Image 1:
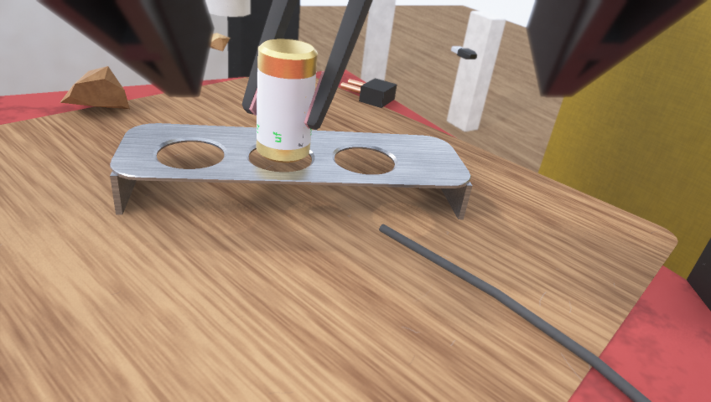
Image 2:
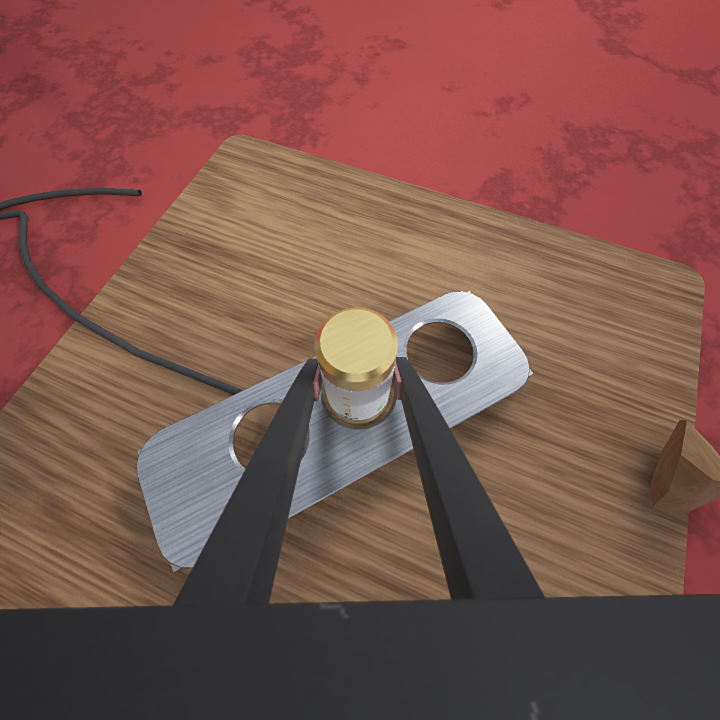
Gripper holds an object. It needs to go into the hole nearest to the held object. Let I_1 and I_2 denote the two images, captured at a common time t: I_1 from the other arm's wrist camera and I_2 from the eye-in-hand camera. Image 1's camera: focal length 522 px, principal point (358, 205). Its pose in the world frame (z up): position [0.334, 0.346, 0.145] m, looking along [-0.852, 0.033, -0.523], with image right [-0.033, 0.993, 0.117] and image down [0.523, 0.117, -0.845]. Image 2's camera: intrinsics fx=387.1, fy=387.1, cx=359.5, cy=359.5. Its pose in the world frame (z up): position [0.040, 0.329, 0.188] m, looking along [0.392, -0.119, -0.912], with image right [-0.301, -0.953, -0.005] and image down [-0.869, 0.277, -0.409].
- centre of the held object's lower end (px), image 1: (283, 152)
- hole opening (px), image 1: (280, 155)
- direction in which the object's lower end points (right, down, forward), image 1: [-0.12, 0.84, 0.52]
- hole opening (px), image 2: (358, 391)
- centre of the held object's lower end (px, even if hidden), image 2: (358, 395)
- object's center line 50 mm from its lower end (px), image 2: (356, 345)
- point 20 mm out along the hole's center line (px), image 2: (358, 375)
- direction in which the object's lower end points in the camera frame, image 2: [0.01, 0.41, 0.91]
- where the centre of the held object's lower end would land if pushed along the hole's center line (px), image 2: (358, 396)
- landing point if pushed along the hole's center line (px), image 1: (283, 154)

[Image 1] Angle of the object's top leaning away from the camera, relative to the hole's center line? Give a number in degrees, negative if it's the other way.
0

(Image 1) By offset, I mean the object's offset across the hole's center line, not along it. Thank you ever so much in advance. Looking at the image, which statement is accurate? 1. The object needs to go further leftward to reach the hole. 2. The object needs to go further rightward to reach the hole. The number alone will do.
1

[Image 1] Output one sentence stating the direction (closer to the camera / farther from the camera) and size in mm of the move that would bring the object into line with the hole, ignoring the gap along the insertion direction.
Move it 1.8 mm closer to the camera.

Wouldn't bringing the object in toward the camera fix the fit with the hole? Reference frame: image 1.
Yes
